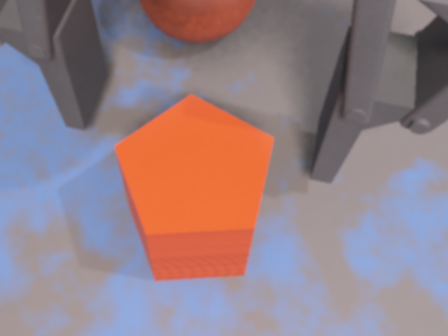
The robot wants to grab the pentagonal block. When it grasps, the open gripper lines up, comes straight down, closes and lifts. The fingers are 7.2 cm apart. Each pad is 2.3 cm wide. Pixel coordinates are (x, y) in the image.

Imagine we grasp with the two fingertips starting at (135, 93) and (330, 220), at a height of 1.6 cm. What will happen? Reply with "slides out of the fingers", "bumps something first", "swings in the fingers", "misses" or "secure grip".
secure grip
